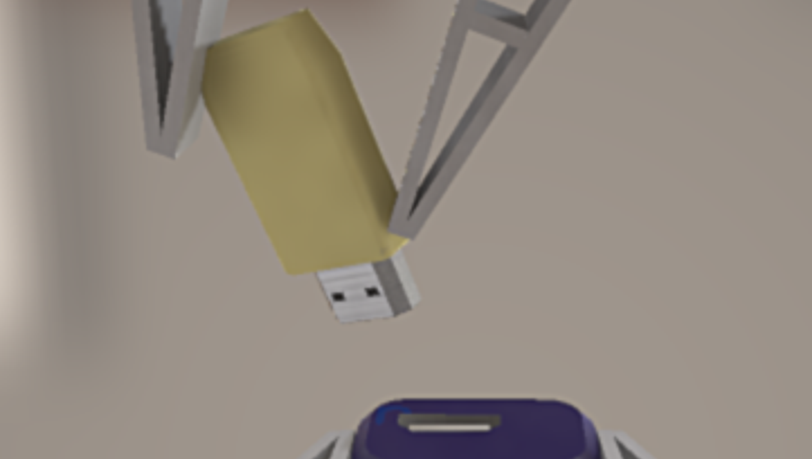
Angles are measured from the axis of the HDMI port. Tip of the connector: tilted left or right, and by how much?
Right by 20°
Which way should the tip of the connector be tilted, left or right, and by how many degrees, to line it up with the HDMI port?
Left, 20 degrees
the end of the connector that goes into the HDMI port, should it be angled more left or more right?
left
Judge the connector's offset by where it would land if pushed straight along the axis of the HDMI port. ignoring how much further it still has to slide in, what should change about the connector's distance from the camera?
make it closer
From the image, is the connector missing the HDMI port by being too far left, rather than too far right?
Yes
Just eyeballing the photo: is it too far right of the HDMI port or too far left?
It's too far left.
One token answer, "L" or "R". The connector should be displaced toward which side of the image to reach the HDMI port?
R
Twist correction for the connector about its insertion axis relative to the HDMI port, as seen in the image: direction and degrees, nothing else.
counterclockwise 27°
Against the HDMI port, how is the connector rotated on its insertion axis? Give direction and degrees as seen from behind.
Clockwise 27°
